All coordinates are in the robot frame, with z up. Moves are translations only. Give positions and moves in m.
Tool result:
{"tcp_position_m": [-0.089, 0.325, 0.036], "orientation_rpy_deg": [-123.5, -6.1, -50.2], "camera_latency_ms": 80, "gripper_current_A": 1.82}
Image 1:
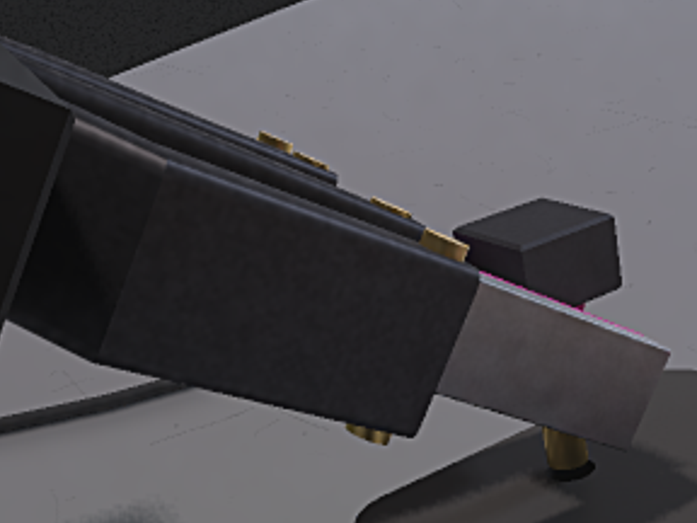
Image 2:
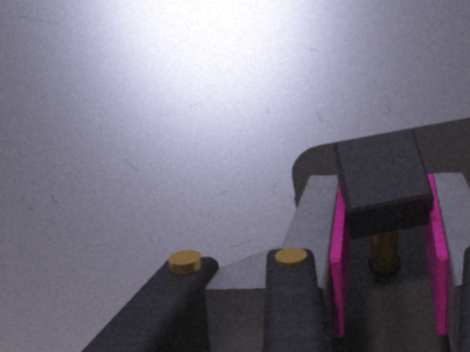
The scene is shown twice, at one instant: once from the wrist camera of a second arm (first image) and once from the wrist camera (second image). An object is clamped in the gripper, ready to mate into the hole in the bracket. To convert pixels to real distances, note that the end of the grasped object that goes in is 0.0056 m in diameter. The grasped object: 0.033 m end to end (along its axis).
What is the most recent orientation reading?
[-123.5, -6.1, -50.2]

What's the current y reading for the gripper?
0.325
